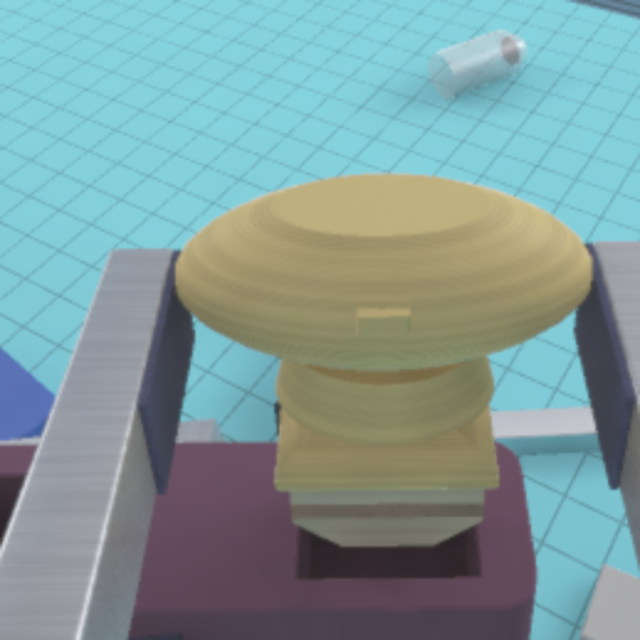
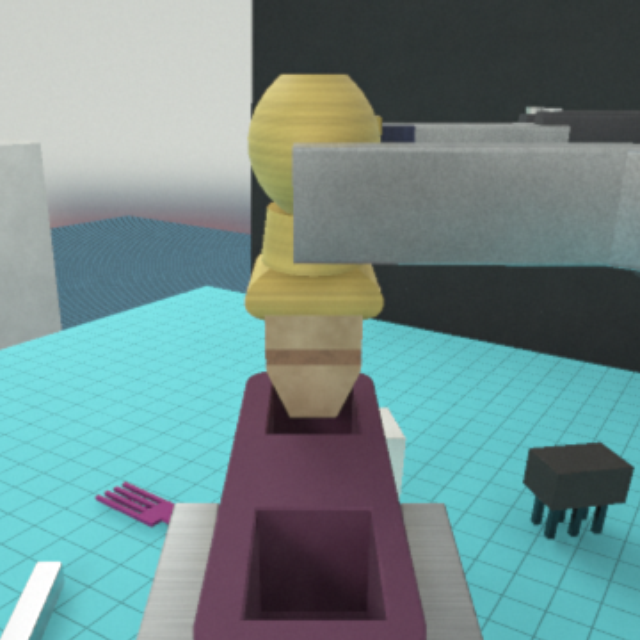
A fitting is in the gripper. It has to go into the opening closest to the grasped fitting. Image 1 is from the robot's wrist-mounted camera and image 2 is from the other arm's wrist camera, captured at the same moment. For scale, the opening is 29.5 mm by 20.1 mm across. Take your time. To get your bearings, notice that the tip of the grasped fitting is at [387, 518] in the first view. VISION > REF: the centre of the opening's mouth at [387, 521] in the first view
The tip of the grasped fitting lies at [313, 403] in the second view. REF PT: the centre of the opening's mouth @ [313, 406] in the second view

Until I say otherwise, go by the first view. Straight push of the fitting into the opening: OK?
Yes. It's lined up and straight, so guide it straight in.
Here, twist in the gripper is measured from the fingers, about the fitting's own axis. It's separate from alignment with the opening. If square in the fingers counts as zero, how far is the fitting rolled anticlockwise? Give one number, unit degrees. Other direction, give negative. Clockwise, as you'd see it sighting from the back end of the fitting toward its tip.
0
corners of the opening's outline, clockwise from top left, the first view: [303, 471], [469, 469], [480, 575], [297, 577]
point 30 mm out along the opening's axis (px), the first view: [385, 403]
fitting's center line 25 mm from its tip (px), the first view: [385, 421]
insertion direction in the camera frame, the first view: [0.03, 0.83, 0.56]
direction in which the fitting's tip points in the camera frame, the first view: [0.03, 0.83, 0.56]
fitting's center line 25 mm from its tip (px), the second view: [313, 298]
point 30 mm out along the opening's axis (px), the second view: [313, 279]
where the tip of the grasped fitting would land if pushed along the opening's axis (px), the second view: [313, 406]
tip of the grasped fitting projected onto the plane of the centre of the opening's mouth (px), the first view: [387, 521]
